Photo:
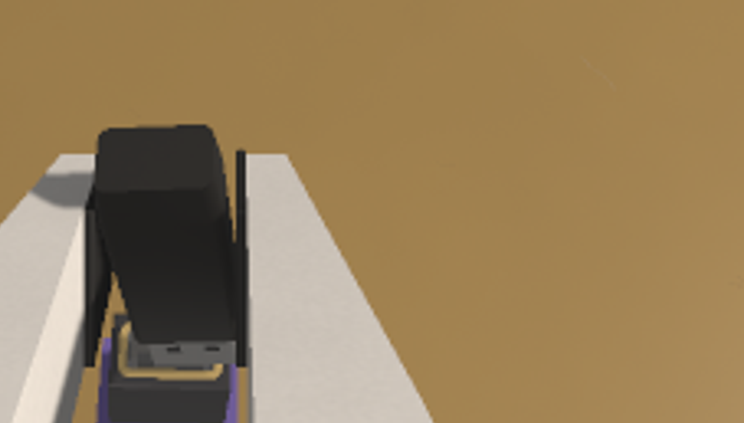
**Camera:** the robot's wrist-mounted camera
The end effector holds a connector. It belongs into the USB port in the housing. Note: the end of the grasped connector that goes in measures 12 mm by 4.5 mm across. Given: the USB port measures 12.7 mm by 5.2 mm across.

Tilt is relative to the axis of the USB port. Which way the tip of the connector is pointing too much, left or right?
It points too much to the right.

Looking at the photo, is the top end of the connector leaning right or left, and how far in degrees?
Left, 8°

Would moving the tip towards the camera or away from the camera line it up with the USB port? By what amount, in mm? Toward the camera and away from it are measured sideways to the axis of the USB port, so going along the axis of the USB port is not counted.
Away, 0.1 mm

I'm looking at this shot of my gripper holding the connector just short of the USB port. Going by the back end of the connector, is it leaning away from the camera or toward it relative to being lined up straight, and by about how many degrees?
Away from the camera, 4°

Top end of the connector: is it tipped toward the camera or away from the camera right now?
away

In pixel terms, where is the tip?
(196, 349)

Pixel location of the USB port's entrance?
(171, 349)

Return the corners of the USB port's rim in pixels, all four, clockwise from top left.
(128, 329), (215, 331), (214, 370), (125, 368)

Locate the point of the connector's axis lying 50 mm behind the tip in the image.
(155, 164)

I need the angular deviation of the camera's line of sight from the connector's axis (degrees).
22 degrees

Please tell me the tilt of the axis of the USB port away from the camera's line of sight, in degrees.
17 degrees

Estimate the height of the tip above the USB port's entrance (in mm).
1.9 mm

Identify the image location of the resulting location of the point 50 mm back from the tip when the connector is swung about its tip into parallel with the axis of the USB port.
(215, 195)

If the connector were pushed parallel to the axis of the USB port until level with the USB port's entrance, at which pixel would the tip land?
(196, 353)

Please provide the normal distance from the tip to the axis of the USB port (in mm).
3.7 mm
